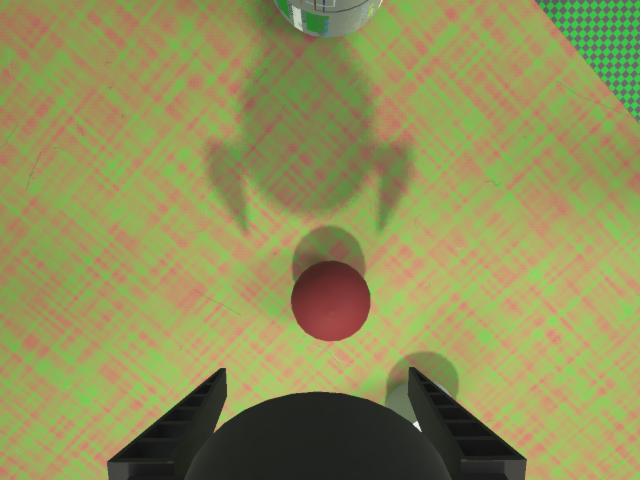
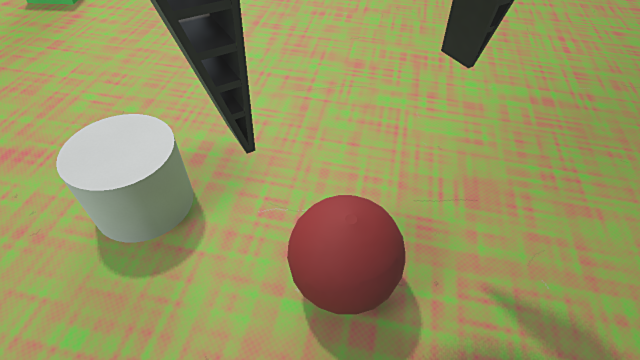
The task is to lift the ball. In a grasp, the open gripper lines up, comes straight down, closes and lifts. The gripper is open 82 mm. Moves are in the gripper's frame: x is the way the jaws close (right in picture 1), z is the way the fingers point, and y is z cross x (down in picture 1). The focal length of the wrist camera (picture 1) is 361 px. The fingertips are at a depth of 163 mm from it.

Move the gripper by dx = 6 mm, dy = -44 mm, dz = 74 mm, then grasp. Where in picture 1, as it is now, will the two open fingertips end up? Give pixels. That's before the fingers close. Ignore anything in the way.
[262, 254] and [392, 253]

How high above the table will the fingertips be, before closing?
25 mm

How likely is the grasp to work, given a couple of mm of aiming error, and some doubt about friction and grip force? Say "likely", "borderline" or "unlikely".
unlikely

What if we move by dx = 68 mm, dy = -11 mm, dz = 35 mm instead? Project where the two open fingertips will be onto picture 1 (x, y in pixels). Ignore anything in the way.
[366, 326] and [517, 326]

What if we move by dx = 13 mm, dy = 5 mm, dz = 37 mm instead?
[266, 354] and [414, 353]

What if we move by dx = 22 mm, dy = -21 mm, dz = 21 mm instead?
[280, 320] and [443, 319]

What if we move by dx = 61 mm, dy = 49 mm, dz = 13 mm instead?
[356, 455] and [517, 454]
